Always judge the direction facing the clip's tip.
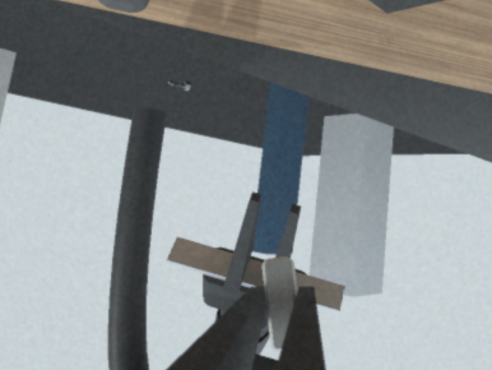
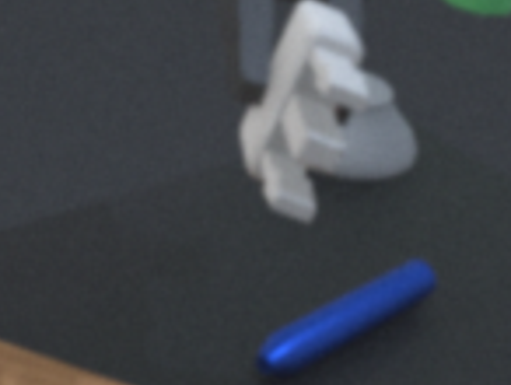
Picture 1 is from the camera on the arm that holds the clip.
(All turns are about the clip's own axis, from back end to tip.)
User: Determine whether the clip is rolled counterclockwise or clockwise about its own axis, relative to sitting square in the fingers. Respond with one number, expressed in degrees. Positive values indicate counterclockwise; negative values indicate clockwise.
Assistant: -9
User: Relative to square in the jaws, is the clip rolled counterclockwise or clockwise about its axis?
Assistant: Clockwise
